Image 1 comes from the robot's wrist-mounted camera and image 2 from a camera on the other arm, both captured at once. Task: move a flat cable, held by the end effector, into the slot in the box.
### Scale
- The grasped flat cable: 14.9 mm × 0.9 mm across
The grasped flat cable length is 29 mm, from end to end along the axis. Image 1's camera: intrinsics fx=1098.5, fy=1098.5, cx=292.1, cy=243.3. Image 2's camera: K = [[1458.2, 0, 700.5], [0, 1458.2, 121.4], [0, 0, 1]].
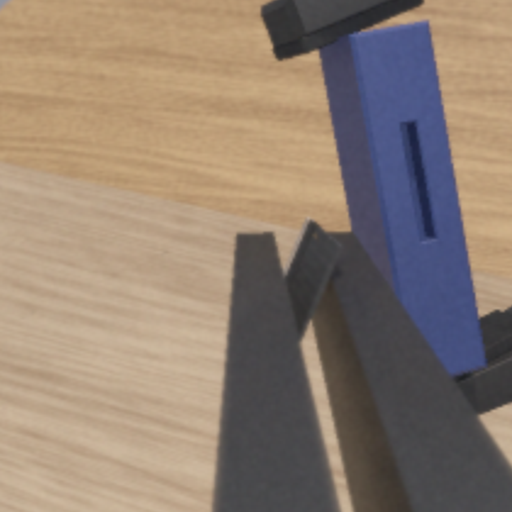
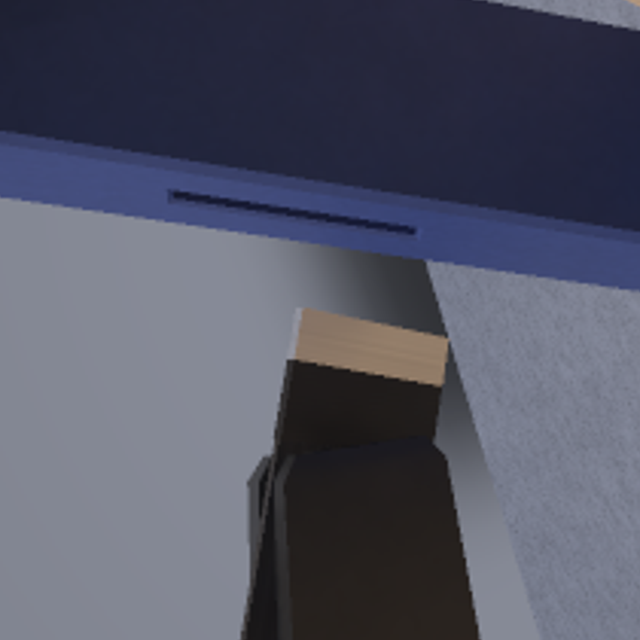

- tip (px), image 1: (287, 269)
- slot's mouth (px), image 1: (419, 182)
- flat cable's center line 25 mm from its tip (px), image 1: (308, 303)
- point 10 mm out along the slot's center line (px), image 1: (447, 184)
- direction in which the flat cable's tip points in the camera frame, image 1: [-0.10, -0.12, 0.99]
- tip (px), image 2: (376, 323)
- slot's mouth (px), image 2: (296, 216)
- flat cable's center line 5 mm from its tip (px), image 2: (366, 385)
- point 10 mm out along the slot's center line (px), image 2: (270, 360)
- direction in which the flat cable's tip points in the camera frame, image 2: [0.10, -0.96, 0.27]
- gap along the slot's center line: 1 mm
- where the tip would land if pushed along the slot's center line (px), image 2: (377, 313)
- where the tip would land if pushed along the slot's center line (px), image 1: (285, 269)
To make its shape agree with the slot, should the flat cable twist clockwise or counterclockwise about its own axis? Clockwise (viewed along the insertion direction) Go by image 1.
counterclockwise
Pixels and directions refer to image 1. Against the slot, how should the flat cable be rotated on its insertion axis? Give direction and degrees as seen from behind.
Anticlockwise 34°
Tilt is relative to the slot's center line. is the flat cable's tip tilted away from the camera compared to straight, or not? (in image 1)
yes
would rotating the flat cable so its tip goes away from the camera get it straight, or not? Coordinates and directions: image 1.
no
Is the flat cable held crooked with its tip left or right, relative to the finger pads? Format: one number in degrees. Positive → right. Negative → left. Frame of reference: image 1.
0
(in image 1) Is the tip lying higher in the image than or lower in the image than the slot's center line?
lower
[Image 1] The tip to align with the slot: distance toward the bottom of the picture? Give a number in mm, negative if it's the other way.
-15
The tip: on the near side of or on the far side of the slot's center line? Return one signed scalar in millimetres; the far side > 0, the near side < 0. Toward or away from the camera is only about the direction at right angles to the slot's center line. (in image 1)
-15
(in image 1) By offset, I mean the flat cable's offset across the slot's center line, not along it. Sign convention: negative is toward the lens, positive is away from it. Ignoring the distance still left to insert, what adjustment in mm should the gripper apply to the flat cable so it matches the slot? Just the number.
15
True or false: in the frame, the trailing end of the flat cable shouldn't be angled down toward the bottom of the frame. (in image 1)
True
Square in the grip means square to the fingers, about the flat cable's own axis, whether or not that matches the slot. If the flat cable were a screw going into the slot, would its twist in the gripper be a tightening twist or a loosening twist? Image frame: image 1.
It would be a tightening twist of 23 degrees.
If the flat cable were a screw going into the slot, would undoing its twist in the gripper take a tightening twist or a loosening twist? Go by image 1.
It would take a loosening twist of 23 degrees.
